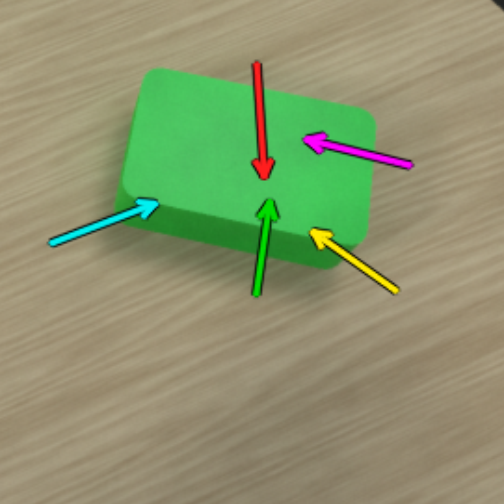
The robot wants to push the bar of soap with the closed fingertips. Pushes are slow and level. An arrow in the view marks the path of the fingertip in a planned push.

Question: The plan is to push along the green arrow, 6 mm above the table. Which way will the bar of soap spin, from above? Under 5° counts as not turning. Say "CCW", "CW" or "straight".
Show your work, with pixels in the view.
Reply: The push goes from [256, 294] to [269, 202].
In the view, it goes mostly up.
The center of mass is at [242, 167]. Projected to the push's height, it's at [237, 175].
The push's line passes right of the center of mass.
Pushing up, right of the center of mass, turns it counterclockwise.
Answer: CCW
